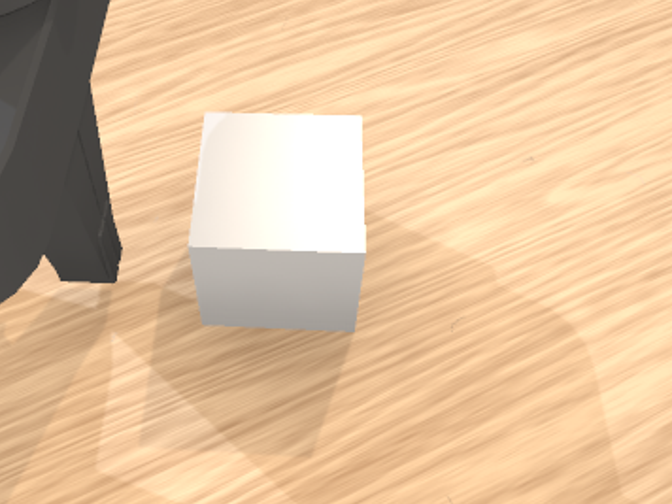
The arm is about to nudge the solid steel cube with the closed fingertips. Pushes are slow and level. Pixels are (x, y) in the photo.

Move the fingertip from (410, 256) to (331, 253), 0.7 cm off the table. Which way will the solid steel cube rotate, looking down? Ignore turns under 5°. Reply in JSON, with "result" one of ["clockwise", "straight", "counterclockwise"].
{"result": "straight"}

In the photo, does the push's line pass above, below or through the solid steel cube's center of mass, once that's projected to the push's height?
Through it

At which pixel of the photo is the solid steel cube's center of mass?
(280, 222)

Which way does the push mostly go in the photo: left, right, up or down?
left
